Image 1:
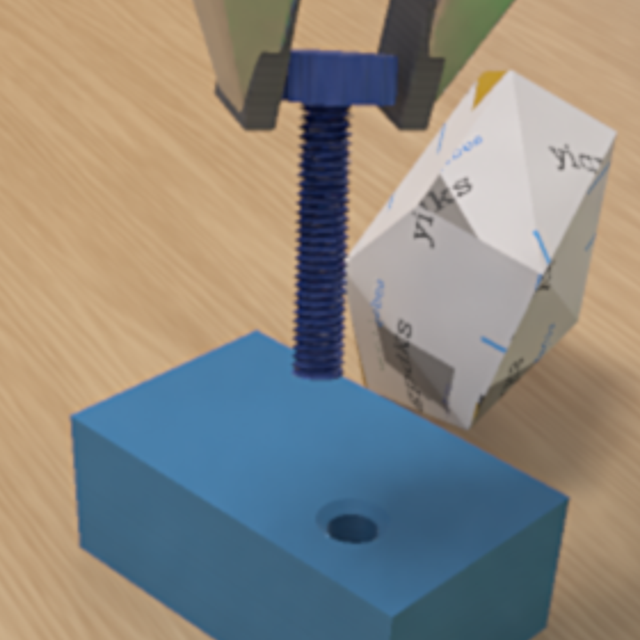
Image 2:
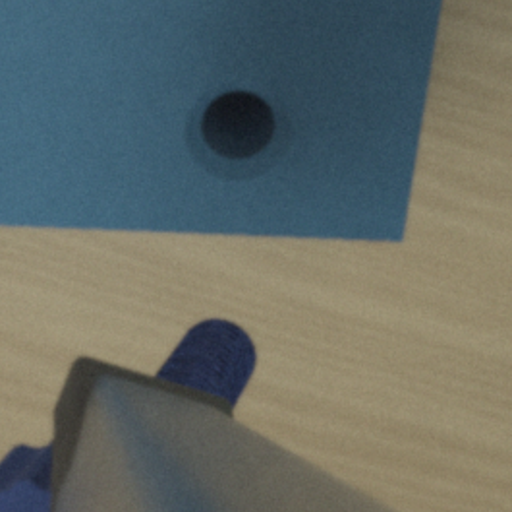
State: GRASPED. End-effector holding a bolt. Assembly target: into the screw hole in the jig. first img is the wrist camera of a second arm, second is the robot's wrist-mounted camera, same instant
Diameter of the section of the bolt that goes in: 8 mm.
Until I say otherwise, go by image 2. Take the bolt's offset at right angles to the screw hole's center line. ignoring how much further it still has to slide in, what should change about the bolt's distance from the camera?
make it closer
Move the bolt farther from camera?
No
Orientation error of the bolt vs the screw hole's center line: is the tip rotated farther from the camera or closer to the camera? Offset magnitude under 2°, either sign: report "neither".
farther
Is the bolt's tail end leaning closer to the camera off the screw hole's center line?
yes
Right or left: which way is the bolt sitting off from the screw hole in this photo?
left
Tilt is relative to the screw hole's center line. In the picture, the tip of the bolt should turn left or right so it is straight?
left
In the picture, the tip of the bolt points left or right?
right
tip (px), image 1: (317, 374)
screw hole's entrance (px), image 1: (353, 520)
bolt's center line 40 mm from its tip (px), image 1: (326, 91)
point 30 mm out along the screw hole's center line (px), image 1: (364, 362)
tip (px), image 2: (219, 353)
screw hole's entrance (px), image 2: (237, 132)
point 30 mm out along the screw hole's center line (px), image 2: (232, 264)
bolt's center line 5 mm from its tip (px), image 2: (206, 373)
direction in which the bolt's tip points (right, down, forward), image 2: [0.35, -0.37, 0.86]
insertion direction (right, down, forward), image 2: [0.14, -0.58, 0.80]
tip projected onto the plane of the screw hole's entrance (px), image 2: (227, 204)
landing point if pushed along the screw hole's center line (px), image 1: (309, 542)
